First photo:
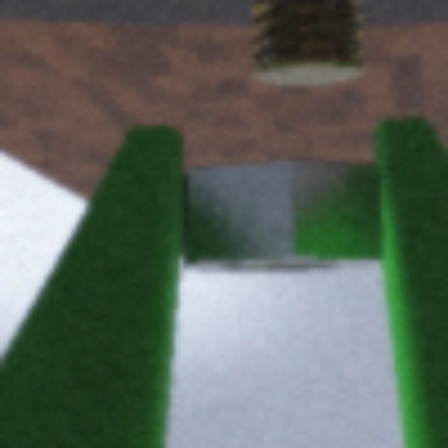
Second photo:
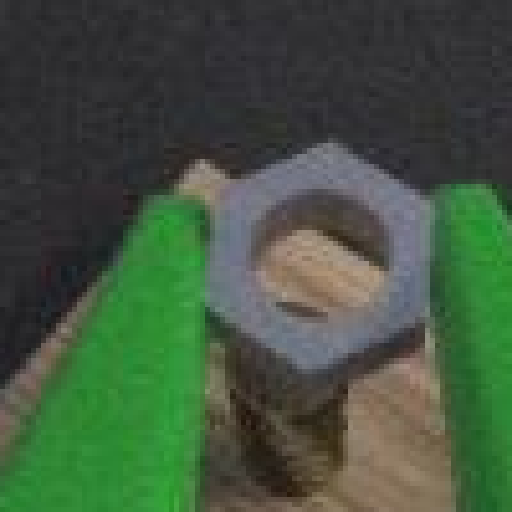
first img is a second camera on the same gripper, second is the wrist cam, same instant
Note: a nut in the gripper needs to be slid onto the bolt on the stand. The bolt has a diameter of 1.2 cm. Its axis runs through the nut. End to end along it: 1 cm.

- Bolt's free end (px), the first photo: (309, 75)
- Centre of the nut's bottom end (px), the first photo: (279, 172)
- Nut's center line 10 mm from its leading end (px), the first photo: (281, 264)
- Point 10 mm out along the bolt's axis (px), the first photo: (311, 169)
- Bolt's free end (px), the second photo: (286, 356)
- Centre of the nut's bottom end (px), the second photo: (320, 289)
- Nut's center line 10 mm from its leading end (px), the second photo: (319, 254)
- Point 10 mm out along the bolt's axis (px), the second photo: (284, 327)
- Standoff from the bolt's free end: 1.0 cm
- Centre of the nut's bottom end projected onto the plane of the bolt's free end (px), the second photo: (320, 319)
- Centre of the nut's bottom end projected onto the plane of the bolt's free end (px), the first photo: (277, 83)
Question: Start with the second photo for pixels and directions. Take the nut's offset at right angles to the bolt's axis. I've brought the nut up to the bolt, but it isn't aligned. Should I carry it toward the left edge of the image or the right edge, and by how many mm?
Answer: The left edge, 3 mm
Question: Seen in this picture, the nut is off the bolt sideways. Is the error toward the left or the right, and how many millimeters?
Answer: Toward the right, 3 mm
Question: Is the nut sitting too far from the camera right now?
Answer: Yes
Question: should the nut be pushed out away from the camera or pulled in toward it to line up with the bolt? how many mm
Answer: pulled in toward the camera, 4 mm
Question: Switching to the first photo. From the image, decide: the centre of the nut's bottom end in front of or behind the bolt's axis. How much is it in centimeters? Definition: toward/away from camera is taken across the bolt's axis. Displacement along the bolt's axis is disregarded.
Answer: Behind, 0.4 cm
